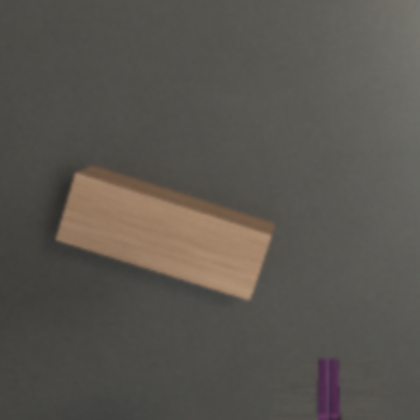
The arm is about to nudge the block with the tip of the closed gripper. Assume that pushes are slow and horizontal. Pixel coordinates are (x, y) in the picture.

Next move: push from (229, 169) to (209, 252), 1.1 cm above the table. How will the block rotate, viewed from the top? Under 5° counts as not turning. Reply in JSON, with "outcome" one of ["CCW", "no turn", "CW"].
{"outcome": "CW"}
